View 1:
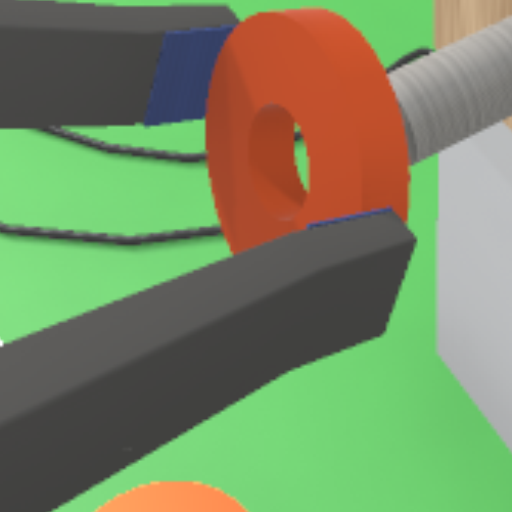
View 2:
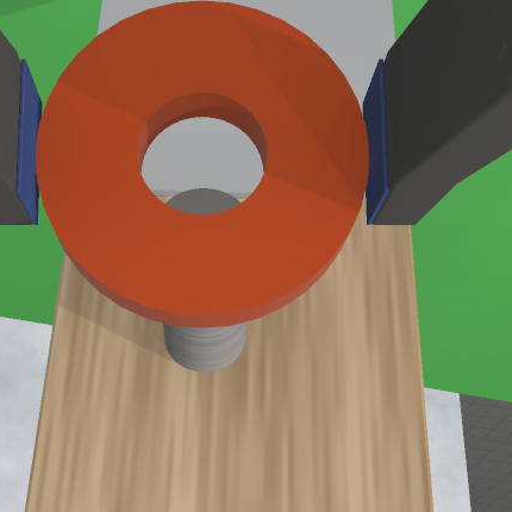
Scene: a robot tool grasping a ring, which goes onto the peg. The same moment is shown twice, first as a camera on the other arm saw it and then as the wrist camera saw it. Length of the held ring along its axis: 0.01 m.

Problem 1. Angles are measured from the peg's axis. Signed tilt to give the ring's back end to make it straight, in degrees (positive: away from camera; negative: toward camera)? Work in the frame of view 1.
+15.5°
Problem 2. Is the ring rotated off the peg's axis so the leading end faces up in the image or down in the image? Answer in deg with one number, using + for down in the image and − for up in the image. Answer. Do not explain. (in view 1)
13.6
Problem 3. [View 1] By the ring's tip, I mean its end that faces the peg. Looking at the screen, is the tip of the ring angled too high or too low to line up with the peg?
Too low
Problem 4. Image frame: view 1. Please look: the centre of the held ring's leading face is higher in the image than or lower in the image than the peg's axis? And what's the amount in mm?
0 mm
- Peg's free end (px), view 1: (392, 122)
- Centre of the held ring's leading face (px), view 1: (324, 153)
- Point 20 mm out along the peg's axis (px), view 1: (295, 169)
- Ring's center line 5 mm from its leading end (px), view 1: (300, 158)
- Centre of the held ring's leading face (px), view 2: (202, 174)
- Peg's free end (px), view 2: (203, 225)
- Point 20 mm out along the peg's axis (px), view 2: (202, 148)
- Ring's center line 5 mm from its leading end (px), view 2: (202, 163)
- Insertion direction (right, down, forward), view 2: [0.01, 0.54, 0.84]
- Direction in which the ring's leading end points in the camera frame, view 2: [0.00, 0.21, 0.98]
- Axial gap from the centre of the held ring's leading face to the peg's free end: 14 mm
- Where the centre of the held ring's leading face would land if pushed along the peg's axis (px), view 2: (203, 226)
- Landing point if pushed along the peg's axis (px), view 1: (391, 121)
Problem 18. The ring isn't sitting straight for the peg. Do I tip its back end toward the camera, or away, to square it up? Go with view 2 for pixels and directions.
Away
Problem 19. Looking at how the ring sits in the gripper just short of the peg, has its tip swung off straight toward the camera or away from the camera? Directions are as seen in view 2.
Its tip has swung 20.5° away from the camera.
